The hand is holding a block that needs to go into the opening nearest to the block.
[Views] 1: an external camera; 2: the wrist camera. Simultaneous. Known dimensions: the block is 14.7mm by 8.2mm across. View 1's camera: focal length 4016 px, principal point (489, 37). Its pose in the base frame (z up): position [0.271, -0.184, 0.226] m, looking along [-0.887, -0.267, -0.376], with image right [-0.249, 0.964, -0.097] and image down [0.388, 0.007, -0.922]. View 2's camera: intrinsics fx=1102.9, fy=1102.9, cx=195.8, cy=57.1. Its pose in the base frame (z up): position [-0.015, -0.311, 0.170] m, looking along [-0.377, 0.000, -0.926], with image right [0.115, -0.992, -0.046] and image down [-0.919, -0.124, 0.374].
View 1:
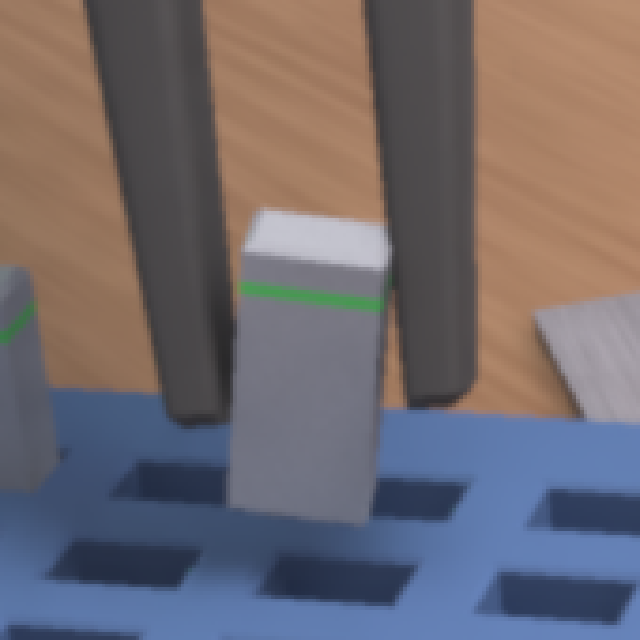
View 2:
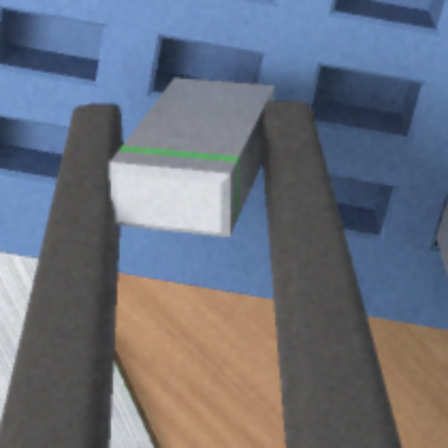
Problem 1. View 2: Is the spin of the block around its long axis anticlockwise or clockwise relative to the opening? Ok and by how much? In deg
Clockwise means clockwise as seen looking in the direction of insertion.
10° anticlockwise
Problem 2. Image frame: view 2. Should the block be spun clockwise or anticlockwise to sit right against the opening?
clockwise
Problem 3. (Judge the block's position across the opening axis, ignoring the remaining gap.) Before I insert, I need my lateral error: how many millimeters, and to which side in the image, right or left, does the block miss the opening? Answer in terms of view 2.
3 mm, right
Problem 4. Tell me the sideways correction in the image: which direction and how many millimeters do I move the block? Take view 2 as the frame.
Left, 3 mm
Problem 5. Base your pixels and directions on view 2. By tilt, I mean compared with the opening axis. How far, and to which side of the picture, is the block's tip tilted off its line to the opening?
11° to the right
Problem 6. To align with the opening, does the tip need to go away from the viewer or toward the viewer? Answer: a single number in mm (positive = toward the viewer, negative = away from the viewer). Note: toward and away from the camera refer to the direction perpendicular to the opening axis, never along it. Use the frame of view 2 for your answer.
1
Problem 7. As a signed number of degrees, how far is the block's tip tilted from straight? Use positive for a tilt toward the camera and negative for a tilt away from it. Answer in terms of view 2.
-3°
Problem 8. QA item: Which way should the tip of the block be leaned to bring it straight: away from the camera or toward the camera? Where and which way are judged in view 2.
The tip should be leaned 3° toward the camera.
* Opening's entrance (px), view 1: (334, 576)
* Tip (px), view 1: (301, 502)
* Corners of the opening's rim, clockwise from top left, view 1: (281, 549), (417, 559), (389, 603), (251, 592)
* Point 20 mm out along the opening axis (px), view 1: (313, 408)
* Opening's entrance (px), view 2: (207, 75)
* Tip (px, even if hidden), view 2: (225, 106)
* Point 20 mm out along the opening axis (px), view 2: (201, 132)
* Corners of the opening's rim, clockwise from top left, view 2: (161, 38), (263, 56), (252, 110), (152, 93)
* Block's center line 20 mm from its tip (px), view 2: (193, 159)
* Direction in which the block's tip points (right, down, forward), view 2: [0.23, -0.31, 0.92]
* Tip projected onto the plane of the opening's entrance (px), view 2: (226, 83)
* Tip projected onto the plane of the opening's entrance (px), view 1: (310, 569)
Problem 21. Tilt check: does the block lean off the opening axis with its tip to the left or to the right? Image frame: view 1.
Left
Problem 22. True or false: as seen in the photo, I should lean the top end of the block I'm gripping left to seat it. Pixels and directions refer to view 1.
True
